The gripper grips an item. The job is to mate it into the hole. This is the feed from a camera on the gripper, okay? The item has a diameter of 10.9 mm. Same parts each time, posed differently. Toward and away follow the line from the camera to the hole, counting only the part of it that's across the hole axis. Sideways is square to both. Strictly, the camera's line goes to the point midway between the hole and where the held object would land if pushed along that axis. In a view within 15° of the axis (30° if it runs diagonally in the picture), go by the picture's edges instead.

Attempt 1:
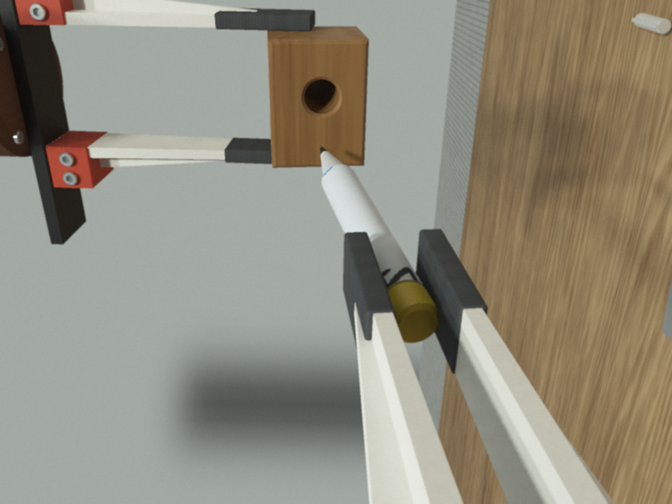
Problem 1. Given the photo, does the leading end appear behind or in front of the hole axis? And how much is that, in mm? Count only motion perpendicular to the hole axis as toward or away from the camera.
13.7 mm behind
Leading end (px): (321, 148)
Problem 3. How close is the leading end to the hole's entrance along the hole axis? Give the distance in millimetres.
Can't tell exactly when looking along the axis: probably 3 to 27 mm. A look from the side would help.

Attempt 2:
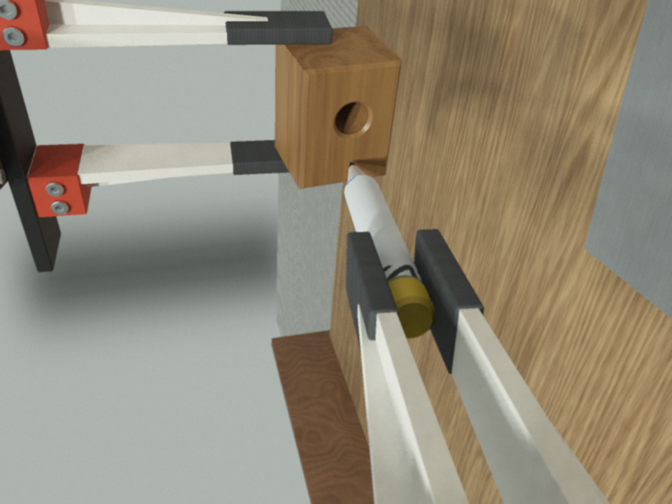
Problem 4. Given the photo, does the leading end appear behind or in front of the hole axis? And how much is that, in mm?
12.3 mm behind
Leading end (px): (351, 163)
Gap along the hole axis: 2.2 mm

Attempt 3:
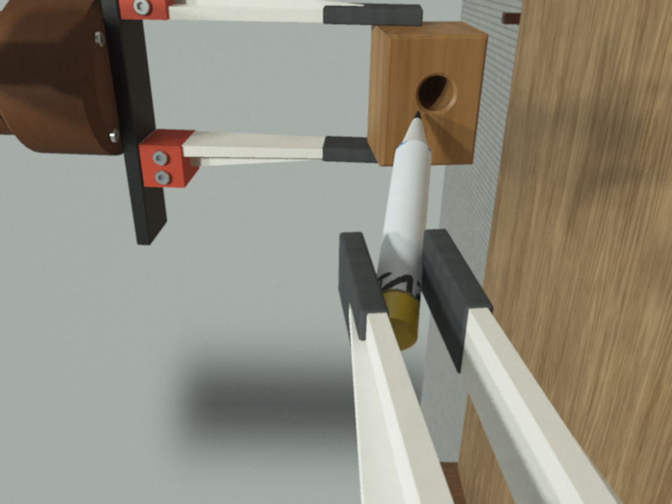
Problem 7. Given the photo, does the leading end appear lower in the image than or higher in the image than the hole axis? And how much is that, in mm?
4.8 mm lower
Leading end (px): (418, 112)
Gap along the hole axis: 4.2 mm

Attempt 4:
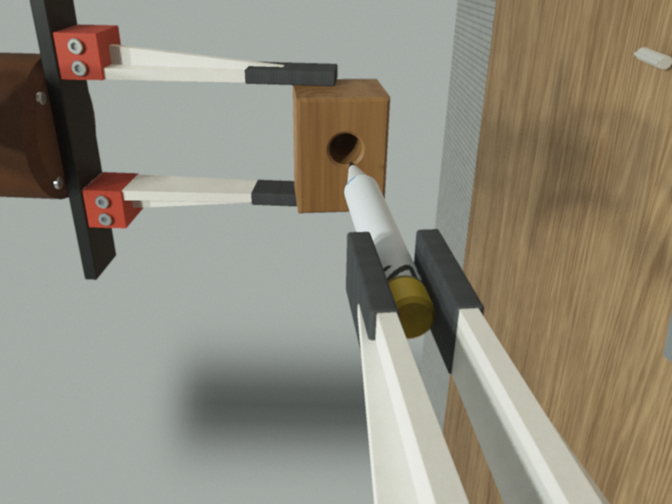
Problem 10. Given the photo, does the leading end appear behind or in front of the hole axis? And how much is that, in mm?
0.0 mm
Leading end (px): (351, 163)
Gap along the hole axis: 14.5 mm
